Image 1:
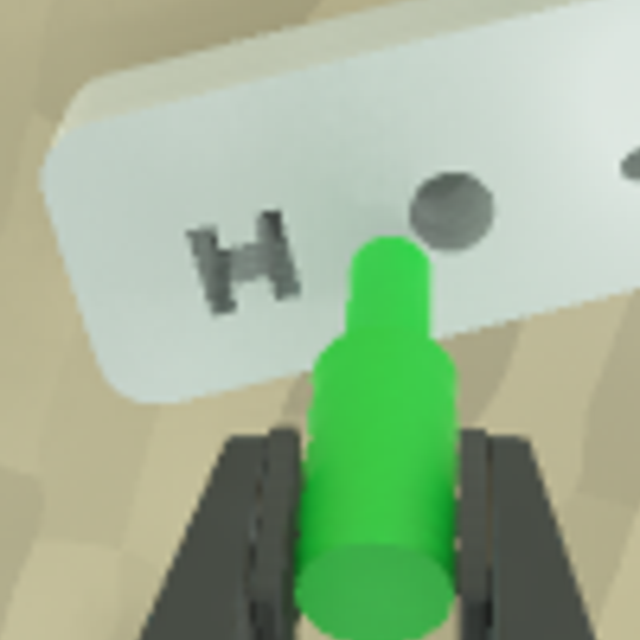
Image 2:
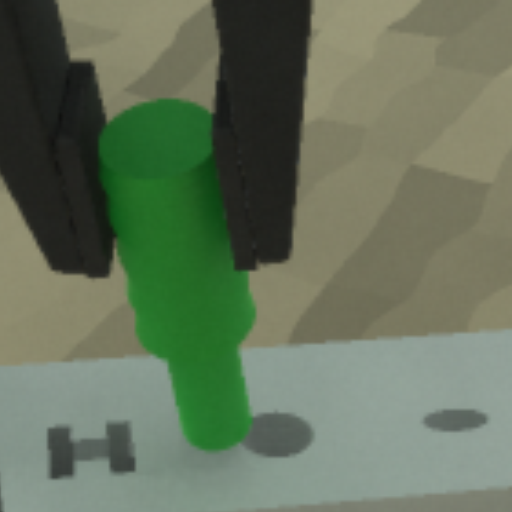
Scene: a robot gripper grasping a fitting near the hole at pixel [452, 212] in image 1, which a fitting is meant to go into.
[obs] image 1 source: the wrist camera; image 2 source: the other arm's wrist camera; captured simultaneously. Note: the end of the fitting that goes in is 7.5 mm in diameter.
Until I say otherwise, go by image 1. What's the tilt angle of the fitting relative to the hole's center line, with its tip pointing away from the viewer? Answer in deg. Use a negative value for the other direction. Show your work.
Tip at x=391, y=267
30 mm back along its center line: x=379, y=493
If it were straight, that would be at x=424, y=415
The difference has a component of 69.9 px away from the viewer
At about 11.56 px/mm, that's 69.9 / 11.56 = 6.0 mm
Its tail end leans asin(6.0 / 30) = 12° that way, so its tip points toward the viewer
So: -12
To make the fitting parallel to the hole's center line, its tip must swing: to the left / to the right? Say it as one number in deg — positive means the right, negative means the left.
-10
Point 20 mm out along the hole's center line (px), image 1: x=481, y=293
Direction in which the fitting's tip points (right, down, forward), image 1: [0.00, -0.54, 0.84]
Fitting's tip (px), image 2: x=217, y=425
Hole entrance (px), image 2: x=276, y=434
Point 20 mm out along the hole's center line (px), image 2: x=279, y=278
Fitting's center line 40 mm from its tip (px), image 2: x=160, y=144
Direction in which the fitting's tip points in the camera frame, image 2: [0.09, 0.76, 0.64]
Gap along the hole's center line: 3.7 mm
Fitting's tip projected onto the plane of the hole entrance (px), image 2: x=217, y=453
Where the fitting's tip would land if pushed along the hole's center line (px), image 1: x=388, y=253
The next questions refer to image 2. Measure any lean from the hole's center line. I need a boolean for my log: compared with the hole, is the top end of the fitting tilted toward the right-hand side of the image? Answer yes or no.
no
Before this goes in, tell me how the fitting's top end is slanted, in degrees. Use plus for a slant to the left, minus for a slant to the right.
+7°
